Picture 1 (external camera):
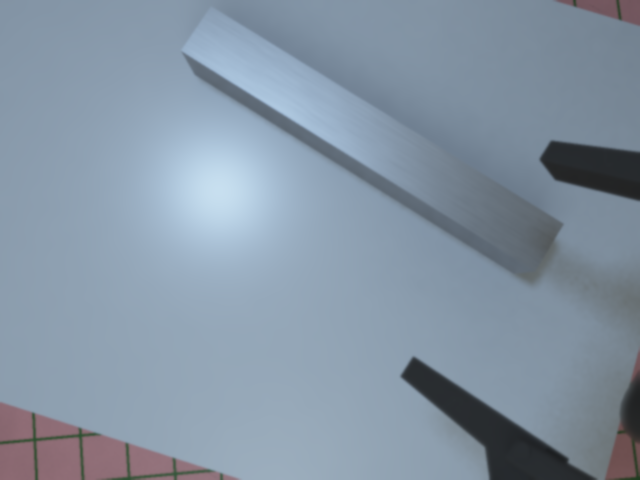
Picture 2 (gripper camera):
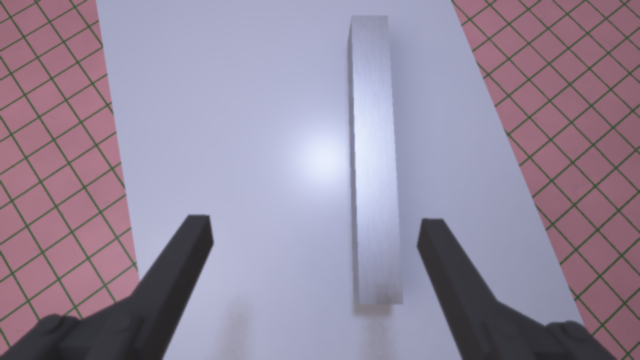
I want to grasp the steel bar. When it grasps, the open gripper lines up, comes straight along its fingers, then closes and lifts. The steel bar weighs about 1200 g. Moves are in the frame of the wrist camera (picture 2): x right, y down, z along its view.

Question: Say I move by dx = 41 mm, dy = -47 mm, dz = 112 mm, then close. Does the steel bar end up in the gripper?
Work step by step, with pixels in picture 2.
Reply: Open fingertips: (324, 136) and (430, 138)
Their height above the table: 17 mm
Way in: clear.
The fingers overlap it by 24 mm from their tips.
Width at the pads: 25 mm
Once gripped, the pads press on it head-on.
Weight: about 1200 g
Center of mass: (370, 153)
The pads can hold that.
Answer: Yes.

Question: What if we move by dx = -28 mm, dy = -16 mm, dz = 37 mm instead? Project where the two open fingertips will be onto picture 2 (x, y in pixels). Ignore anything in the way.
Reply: (176, 183) and (333, 186)

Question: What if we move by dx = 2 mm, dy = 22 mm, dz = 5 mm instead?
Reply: (221, 288) and (420, 291)
